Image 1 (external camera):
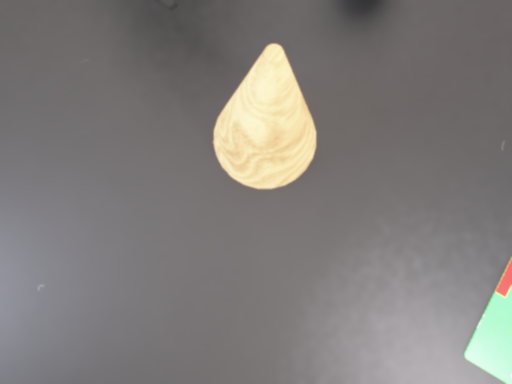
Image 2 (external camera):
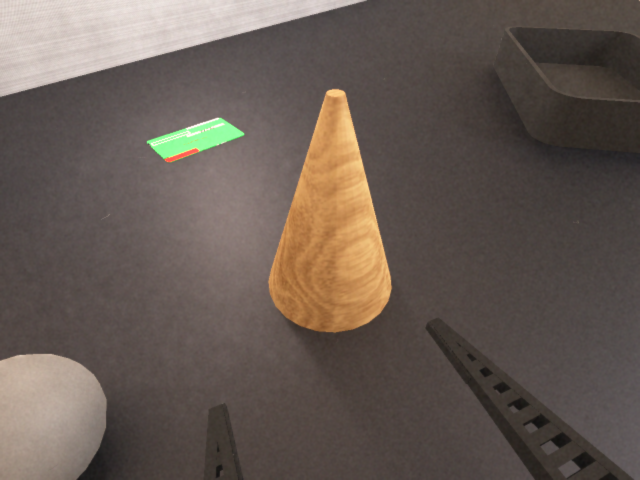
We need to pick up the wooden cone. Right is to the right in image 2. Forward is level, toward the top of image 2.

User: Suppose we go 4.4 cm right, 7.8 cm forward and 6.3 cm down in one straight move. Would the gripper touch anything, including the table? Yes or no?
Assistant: Yes
